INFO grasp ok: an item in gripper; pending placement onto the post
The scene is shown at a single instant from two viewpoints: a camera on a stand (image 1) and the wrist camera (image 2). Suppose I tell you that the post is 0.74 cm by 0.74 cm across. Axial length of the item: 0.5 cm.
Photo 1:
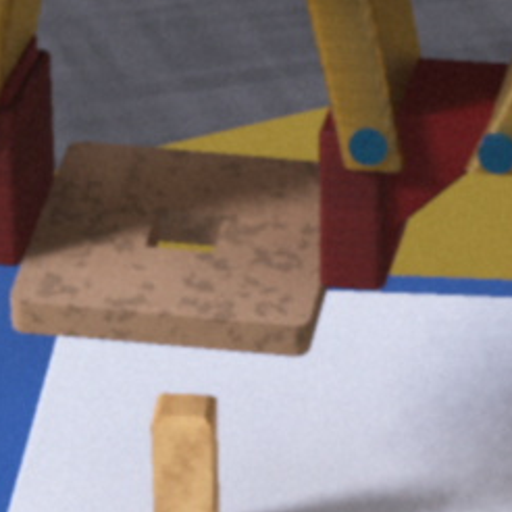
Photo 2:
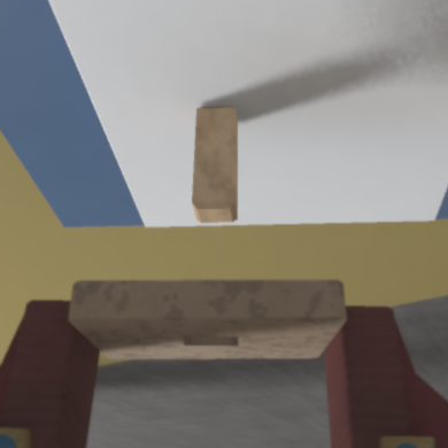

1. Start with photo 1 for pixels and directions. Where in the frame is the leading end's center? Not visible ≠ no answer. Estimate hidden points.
[186, 263]
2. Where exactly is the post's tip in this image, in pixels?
[183, 404]
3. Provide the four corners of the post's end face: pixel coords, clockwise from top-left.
[163, 392], [208, 394], [203, 417], [158, 415]
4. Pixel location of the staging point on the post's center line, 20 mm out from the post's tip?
[179, 258]
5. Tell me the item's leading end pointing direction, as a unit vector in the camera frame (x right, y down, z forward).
[-0.02, 0.77, 0.64]
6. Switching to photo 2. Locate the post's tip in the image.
[215, 215]
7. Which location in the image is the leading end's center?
[211, 308]
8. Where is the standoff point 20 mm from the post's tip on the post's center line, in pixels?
[212, 338]
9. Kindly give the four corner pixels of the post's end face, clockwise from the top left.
[197, 209], [230, 208], [232, 222], [200, 222]
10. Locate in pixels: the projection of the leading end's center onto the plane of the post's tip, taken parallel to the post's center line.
[213, 203]
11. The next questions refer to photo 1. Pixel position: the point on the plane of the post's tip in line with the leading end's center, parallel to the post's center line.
[189, 385]
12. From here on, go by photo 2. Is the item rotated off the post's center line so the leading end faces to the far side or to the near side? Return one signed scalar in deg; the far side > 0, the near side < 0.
-5.8
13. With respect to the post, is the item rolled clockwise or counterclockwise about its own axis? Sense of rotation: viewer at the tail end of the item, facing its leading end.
Clockwise
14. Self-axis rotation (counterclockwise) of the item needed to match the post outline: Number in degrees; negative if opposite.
4.5
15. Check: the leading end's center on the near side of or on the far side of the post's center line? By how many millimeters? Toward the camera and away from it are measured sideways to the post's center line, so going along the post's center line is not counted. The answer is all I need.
4.7 mm to the near side
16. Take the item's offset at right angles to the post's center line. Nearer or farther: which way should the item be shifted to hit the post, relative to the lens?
Farther
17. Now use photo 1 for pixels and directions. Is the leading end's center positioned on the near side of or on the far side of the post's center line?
Far side
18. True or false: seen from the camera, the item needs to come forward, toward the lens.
True
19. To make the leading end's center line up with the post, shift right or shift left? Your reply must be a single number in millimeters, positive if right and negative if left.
-0.8
